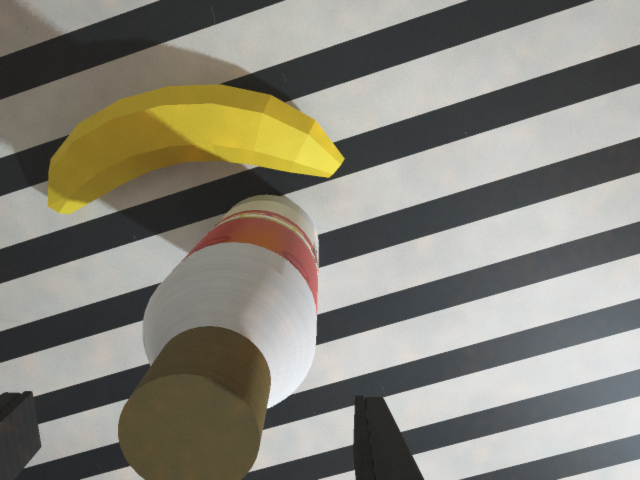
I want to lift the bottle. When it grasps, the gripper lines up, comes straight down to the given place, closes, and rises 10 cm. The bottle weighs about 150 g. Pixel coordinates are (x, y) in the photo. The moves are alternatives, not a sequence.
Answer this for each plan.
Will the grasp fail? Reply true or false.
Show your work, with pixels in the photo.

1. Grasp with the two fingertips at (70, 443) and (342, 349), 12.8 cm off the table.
Way in: clear.
The fingers overlap it by 1.2 cm from their tips.
Width at the pads: 2.7 cm
Once gripped, the pads press on it head-on.
Weight: about 150 g
Center of mass: (249, 290), 0.1 cm horizontally from the middle of where it's gripped
The pads can hold that.
Answer: false

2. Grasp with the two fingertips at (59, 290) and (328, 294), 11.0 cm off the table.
Way in: clear.
The fingers overlap it by 2.9 cm from their tips.
They meet a corner or a slope.
That's too steep for friction to hold.
Answer: true

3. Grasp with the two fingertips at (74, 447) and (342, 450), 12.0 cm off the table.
Way in: clear.
The fingers overlap it by 1.9 cm from their tips.
They only catch its edge, so the first finger pushes it aside.
Answer: true
